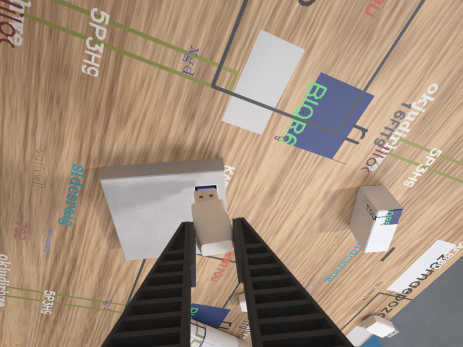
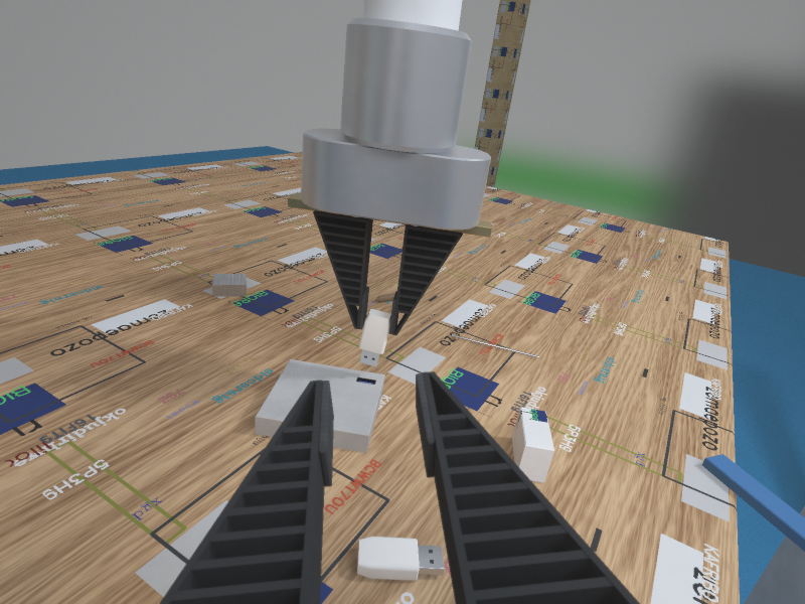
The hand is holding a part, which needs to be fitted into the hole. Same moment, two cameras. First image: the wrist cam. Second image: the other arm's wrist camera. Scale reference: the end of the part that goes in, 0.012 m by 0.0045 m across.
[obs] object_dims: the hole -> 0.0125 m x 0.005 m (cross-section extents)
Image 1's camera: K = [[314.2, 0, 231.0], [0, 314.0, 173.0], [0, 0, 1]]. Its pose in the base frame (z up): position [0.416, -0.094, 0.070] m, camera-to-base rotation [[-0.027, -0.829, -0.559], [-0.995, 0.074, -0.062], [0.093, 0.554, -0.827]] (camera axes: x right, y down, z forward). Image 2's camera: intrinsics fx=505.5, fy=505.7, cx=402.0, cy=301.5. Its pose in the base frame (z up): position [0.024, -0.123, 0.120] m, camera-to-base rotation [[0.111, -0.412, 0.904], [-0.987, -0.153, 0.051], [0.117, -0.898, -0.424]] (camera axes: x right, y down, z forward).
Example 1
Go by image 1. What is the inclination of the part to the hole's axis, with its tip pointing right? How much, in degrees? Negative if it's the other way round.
-6.3
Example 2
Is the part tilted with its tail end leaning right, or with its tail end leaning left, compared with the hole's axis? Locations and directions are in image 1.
Right
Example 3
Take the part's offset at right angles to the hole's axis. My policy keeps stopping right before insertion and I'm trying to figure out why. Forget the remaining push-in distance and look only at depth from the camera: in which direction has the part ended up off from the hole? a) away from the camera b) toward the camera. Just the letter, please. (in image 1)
b
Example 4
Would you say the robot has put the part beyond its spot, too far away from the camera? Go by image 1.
No
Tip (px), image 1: (205, 192)
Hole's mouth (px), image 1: (205, 189)
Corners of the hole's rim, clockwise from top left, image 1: (194, 186), (216, 184), (217, 191), (195, 193)
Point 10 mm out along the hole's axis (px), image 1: (206, 199)
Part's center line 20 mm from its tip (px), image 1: (210, 218)
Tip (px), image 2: (368, 363)
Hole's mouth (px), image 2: (366, 380)
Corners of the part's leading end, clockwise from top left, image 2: (360, 359), (377, 363), (376, 367), (359, 362)
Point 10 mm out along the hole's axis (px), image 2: (367, 368)
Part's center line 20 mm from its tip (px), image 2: (374, 338)
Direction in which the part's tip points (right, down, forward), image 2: [-0.22, 0.86, 0.45]
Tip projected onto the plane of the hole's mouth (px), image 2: (367, 376)
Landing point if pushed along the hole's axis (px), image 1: (204, 181)
